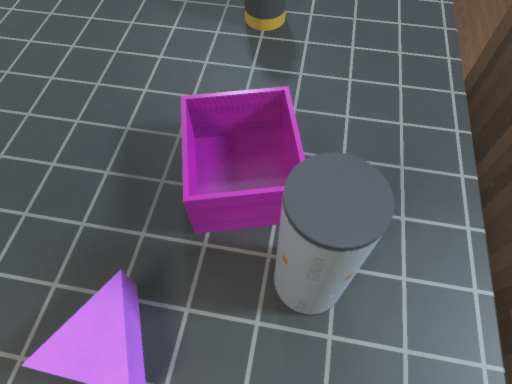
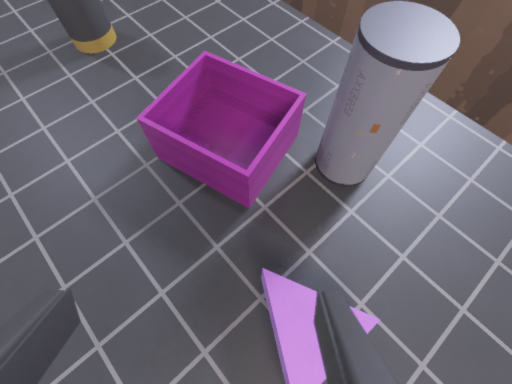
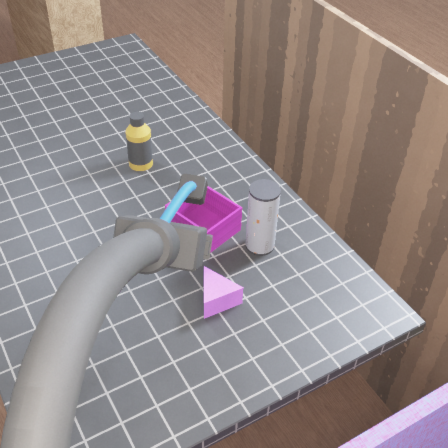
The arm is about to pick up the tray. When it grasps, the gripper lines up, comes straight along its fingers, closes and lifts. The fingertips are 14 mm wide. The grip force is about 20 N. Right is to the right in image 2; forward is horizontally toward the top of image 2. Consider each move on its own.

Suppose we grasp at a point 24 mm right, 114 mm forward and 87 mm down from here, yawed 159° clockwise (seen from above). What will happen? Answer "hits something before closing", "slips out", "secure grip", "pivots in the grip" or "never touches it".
hits something before closing

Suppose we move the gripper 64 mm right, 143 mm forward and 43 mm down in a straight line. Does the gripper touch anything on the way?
Yes.

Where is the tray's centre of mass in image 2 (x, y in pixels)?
(227, 132)
